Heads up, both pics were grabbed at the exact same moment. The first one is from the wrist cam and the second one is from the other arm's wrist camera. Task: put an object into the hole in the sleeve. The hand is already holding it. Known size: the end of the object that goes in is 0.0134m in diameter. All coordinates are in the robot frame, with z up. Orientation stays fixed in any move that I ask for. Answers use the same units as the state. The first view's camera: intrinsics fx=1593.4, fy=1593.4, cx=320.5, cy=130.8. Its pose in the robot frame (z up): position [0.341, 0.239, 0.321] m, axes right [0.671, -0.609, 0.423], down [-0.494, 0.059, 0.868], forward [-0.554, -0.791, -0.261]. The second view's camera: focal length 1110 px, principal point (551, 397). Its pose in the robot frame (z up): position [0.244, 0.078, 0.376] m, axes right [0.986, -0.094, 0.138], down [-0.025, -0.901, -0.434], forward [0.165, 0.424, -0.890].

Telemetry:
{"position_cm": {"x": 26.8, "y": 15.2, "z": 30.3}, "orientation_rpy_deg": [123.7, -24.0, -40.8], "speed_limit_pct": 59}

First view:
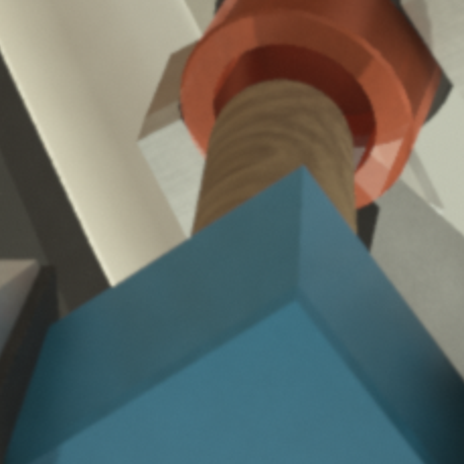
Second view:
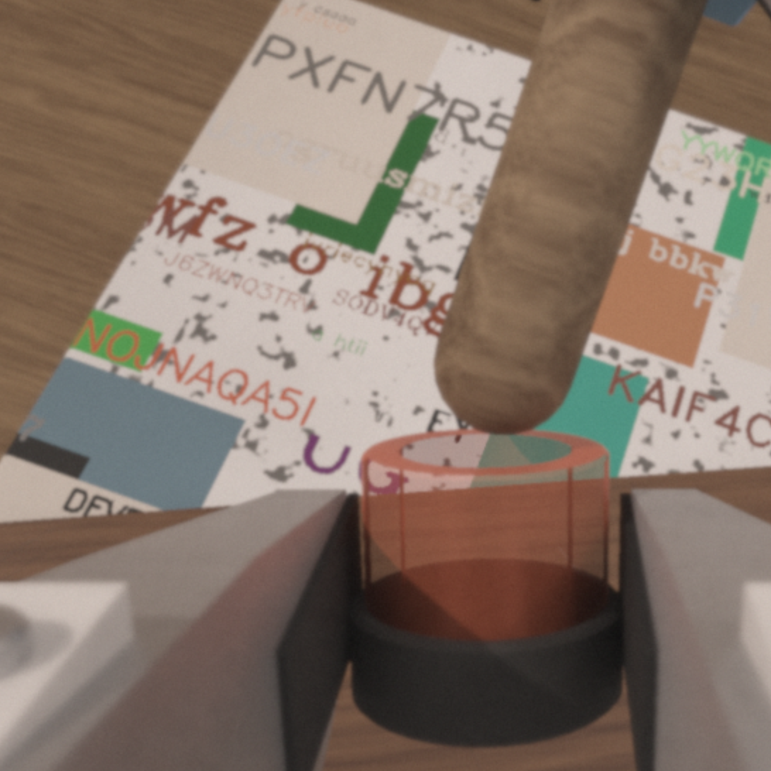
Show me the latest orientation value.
[123.7, -24.0, -40.8]
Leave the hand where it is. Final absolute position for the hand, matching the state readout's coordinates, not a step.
{"x": 26.8, "y": 15.2, "z": 30.3}
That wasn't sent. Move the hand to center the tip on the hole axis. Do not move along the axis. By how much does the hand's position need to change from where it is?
{"x": 0.0, "y": 0.0, "z": 0.0}
